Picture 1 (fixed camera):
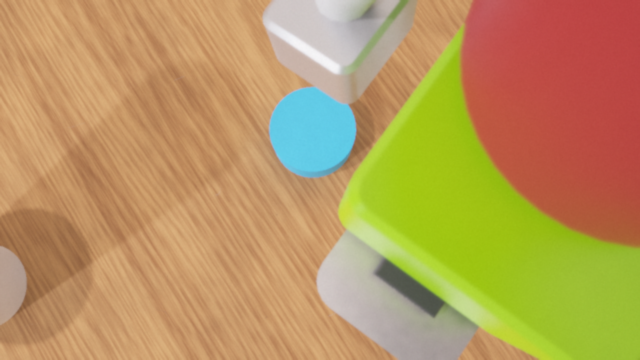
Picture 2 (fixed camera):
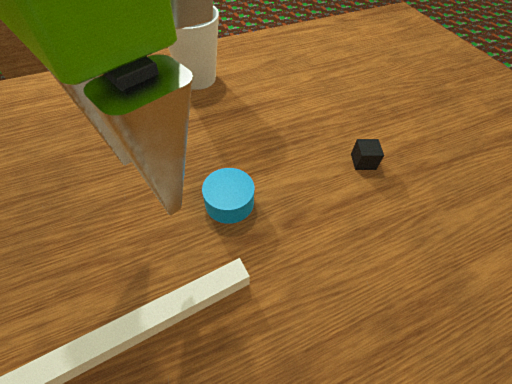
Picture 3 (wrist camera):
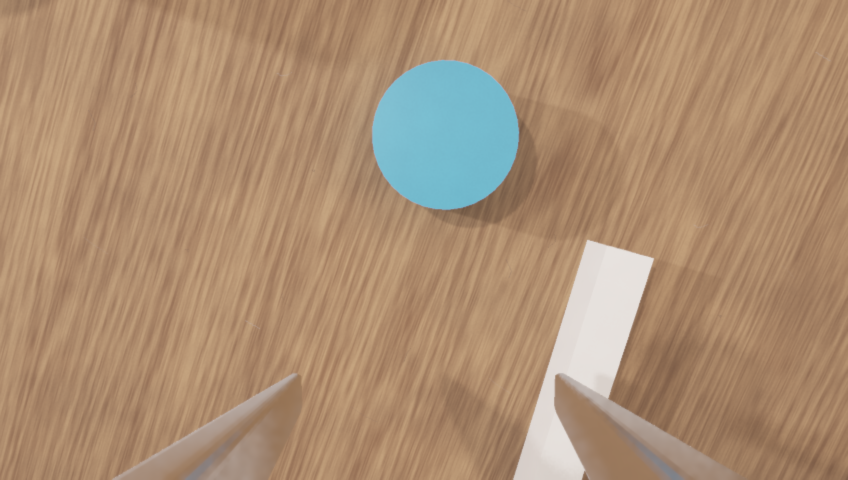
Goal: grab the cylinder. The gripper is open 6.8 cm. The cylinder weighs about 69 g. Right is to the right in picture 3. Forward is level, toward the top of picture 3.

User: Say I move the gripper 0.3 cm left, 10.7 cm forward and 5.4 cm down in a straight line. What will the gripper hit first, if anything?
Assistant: Nothing
